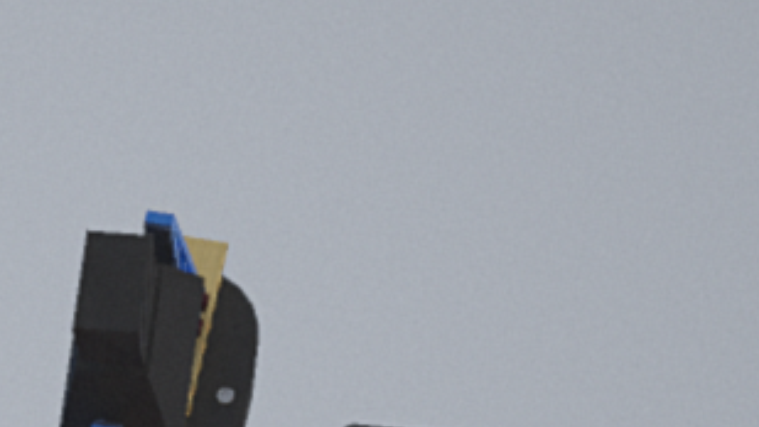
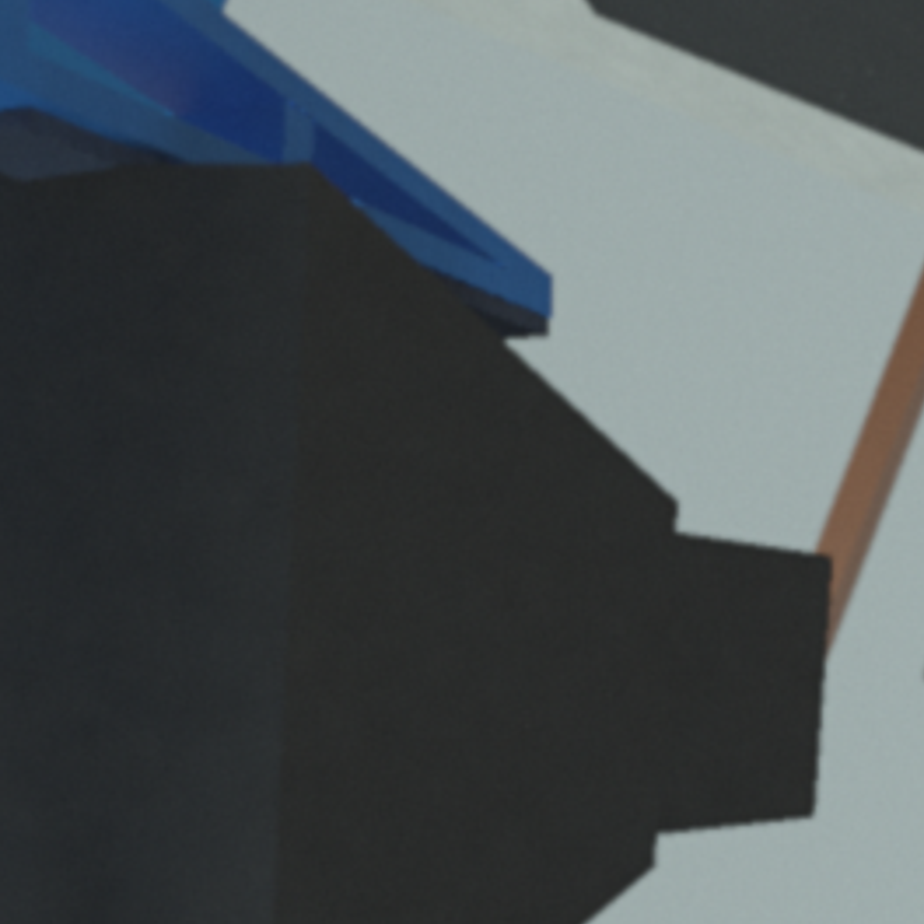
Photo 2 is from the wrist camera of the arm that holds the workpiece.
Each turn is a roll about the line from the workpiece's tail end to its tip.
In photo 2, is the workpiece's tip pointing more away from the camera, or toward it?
away

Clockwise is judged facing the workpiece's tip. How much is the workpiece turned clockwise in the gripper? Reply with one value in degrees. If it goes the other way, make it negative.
-5
